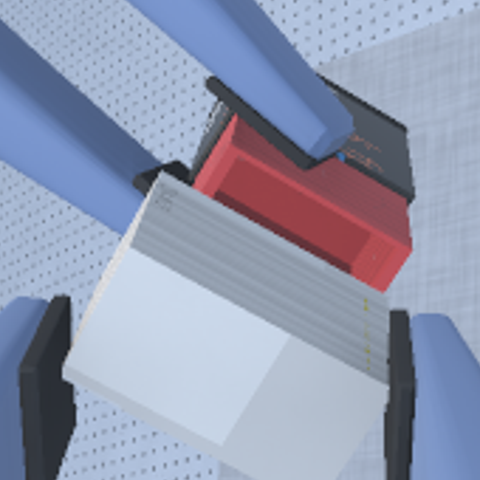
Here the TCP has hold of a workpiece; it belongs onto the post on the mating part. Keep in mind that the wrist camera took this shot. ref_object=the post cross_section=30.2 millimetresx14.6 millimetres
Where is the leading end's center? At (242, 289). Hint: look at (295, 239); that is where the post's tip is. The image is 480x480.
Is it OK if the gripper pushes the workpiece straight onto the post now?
Not yet. Move the workpiece 6.3 mm right and 1.5 mm closer to the camera. Then push it straight on.
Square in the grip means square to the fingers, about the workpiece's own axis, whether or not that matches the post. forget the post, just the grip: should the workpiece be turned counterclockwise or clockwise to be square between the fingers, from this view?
counterclockwise
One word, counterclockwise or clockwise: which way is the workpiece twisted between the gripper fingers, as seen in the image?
clockwise
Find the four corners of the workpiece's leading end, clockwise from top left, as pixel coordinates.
(161, 169), (388, 295), (318, 401), (97, 283)
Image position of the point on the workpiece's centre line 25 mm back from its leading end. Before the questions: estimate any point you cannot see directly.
(227, 373)
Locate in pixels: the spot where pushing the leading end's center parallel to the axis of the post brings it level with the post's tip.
(250, 242)
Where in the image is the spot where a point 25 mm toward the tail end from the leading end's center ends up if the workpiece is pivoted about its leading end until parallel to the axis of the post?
(227, 373)
